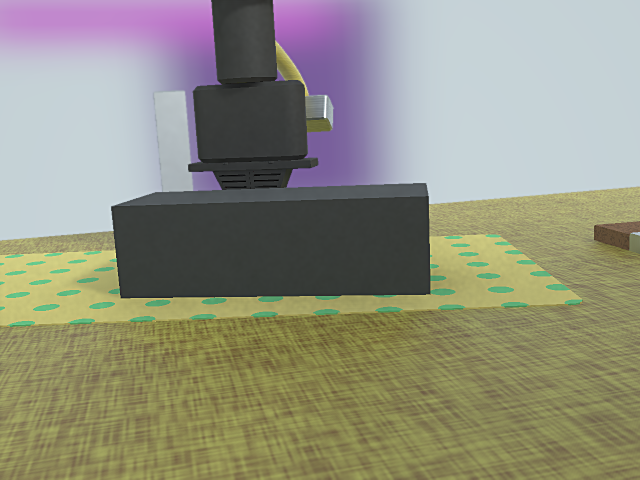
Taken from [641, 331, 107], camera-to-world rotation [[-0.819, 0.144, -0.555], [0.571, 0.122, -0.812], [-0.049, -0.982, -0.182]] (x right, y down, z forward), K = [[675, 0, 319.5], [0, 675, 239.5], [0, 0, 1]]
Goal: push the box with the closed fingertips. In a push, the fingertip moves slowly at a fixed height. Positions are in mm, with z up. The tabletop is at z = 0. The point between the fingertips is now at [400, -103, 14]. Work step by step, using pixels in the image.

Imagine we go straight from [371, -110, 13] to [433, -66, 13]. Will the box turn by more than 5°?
Center of mass: [279, 238]
Path: [286, 239] to [243, 260]
Looking along the push, its line passes 28 mm right of the center of mass.
Pushing on the right turns it counterclockwise.
Answer: Yes.
